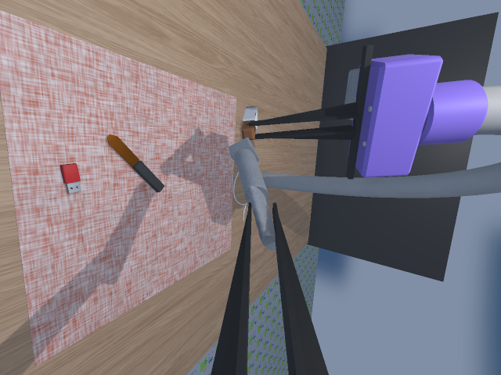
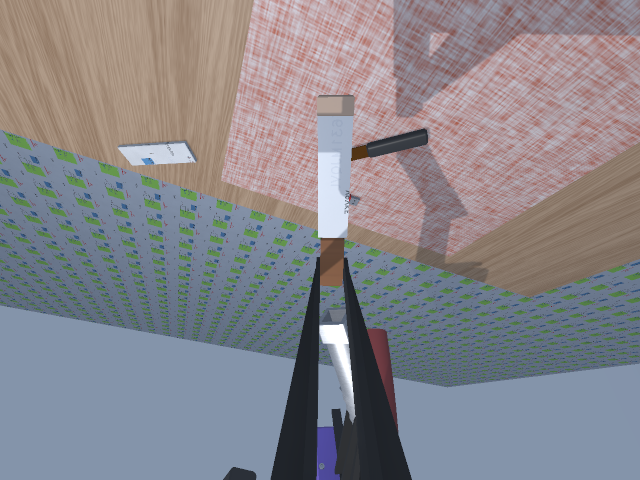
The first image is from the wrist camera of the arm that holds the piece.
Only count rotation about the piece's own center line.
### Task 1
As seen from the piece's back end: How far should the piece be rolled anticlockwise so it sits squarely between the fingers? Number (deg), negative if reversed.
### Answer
-24

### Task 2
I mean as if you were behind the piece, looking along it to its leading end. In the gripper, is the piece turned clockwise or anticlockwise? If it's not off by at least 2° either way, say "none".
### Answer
anticlockwise
